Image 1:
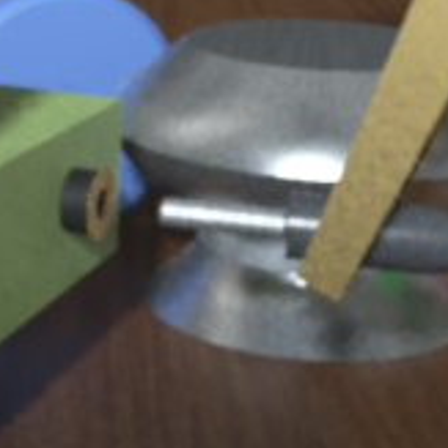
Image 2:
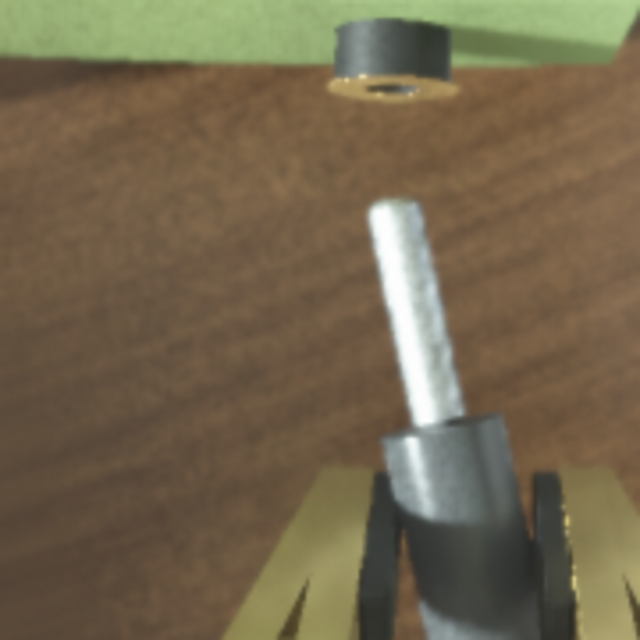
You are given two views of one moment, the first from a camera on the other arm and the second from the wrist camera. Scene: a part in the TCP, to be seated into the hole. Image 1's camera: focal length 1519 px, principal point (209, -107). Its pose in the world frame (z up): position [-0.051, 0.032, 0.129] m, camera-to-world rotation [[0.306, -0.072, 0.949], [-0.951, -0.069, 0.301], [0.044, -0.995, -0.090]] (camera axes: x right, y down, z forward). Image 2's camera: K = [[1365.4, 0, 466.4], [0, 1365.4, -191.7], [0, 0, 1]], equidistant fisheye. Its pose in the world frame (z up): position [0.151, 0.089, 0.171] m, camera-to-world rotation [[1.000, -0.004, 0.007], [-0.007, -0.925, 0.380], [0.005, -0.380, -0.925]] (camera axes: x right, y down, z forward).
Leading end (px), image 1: (160, 211)
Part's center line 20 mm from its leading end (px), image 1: (302, 226)
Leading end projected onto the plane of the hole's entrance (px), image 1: (101, 202)
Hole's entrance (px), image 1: (101, 203)
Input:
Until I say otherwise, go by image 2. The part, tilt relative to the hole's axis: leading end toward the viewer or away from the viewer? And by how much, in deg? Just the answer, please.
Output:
Toward, 1°
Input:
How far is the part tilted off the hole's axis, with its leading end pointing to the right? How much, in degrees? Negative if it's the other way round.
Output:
-12
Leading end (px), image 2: (392, 201)
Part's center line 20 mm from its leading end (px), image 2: (447, 450)
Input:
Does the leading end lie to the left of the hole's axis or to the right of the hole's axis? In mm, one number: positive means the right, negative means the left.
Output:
0
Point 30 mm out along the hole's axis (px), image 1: (305, 232)
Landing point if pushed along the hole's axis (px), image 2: (394, 88)
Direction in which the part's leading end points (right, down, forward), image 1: [-0.99, -0.09, 0.10]
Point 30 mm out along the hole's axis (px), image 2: (389, 470)
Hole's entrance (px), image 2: (392, 88)
